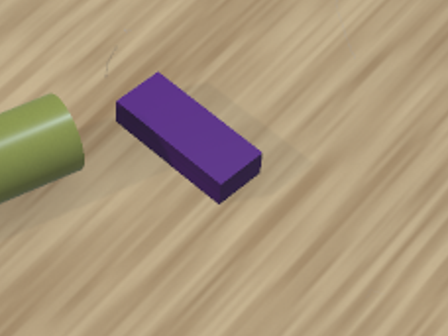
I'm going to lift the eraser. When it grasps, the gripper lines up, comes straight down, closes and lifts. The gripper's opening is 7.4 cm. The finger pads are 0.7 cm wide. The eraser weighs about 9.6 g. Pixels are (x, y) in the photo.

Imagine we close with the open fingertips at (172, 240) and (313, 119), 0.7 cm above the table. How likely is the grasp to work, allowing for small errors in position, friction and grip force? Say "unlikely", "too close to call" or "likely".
too close to call
